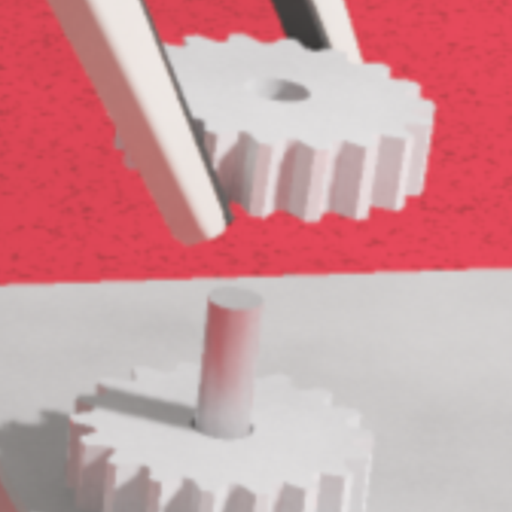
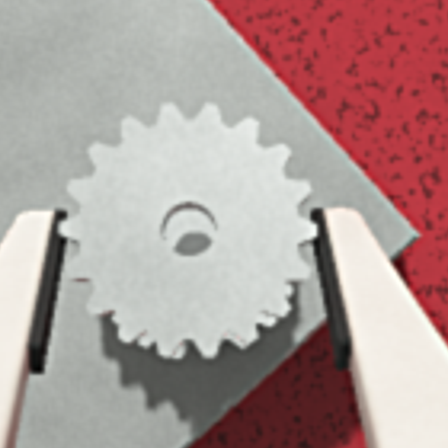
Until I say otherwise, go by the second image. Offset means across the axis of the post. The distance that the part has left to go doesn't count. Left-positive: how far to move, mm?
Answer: -0.9 mm

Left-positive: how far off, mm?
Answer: 0.9 mm

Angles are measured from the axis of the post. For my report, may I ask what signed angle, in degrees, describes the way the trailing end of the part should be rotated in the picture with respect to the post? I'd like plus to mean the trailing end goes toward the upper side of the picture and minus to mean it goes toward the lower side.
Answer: -2°

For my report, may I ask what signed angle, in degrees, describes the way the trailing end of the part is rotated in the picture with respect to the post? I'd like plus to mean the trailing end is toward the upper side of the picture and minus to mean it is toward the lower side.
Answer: +2°

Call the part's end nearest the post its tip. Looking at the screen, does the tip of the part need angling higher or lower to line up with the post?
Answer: Higher

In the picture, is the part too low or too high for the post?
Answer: It's too high in the picture.

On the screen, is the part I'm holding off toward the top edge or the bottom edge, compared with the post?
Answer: top

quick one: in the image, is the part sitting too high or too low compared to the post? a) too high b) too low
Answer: a
